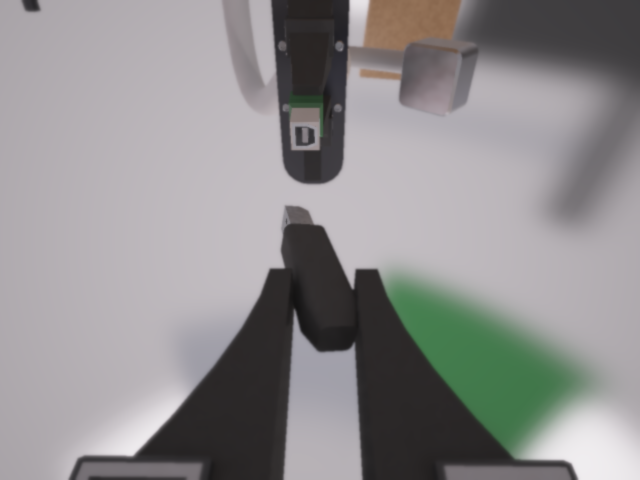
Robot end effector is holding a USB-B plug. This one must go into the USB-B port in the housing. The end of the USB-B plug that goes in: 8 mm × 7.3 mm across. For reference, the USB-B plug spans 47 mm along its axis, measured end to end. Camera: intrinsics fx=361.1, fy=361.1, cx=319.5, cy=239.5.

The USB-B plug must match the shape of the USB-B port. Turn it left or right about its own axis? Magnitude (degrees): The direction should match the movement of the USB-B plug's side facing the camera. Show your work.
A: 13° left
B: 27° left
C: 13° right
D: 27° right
Across its tip, its midline runs from x=282, y=216 to x=306, y=218
Matched to the USB-B port, that would run from x=282, y=219 to x=306, y=215
So it's rolled about 13° right
Answer: A
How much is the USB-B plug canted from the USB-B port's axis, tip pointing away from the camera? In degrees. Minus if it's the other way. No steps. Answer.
11
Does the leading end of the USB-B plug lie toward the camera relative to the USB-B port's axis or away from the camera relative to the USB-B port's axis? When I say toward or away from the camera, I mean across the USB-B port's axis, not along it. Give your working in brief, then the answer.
Tip at x=294, y=217, USB-B port at x=305, y=136
Gap along the axis ≈ 55.9 mm
Pushed straight in, it lands at x=303, y=129
Its miss has a component of 6.7 px toward the camera
Scale that way ≈ 2.25 px/mm
Offset = 6.7 / 2.25 = 3.0 mm
Answer: toward
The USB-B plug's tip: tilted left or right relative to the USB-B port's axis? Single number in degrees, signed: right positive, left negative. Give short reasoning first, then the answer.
Tip at x=294, y=217
30 mm back along its center line: x=317, y=282
If it were straight, that would be at x=287, y=299
The difference has a component of 28.1 px right
At about 4.3 px/mm, that's 28.1 / 4.3 = 6.5 mm
Its tail end leans asin(6.5 / 30) = 13° that way, so its tip points left
Answer: -13
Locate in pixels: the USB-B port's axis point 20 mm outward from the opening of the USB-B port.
x=302, y=162
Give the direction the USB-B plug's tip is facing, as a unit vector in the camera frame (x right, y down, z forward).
[-0.23, -0.54, 0.81]
